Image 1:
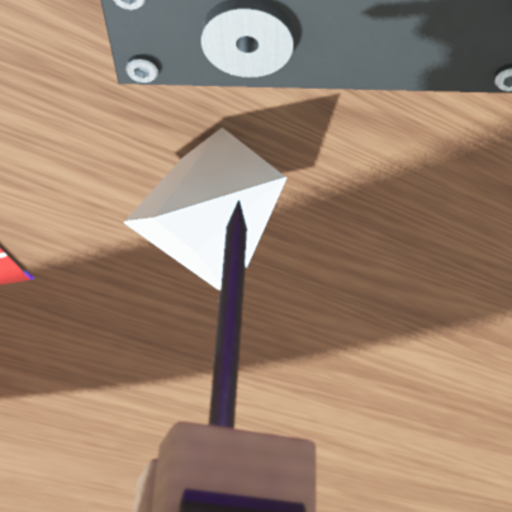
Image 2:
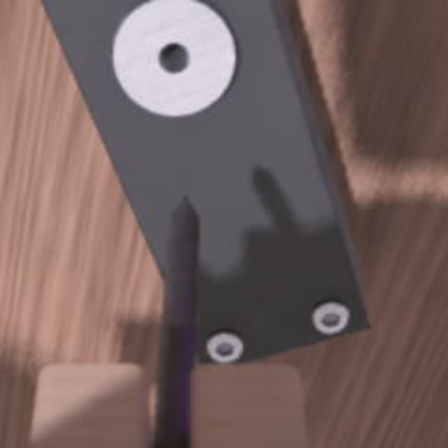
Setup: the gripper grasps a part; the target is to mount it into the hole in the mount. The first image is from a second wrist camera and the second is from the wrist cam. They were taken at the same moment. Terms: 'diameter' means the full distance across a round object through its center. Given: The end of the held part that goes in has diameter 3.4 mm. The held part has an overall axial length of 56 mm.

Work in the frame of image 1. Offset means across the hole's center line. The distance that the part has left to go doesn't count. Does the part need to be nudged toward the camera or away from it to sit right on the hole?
Away from it

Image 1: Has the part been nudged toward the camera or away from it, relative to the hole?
Toward it

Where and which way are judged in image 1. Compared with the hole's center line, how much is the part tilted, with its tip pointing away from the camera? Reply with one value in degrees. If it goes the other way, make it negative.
-1
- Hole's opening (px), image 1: (247, 44)
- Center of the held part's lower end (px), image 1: (238, 200)
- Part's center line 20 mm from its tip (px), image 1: (229, 317)
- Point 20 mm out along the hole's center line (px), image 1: (241, 129)
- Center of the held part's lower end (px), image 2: (185, 197)
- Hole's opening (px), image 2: (174, 58)
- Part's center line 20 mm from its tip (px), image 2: (179, 301)
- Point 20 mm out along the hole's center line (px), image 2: (172, 130)
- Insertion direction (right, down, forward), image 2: [0.00, -0.70, 0.72]
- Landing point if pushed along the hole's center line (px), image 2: (186, 58)
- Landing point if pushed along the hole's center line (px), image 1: (249, 38)

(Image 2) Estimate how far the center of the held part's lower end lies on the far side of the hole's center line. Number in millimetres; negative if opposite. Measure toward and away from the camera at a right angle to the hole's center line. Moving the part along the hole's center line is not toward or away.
0.0
